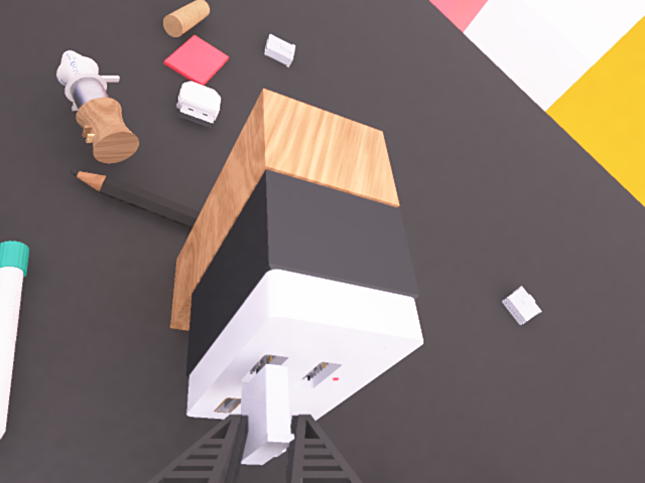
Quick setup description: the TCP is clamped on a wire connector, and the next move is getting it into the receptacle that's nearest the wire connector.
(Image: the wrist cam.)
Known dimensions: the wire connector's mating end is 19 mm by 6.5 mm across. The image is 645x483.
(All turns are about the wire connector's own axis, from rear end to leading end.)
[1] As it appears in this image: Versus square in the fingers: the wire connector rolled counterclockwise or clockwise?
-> clockwise
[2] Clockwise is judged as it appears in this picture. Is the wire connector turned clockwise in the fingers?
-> yes
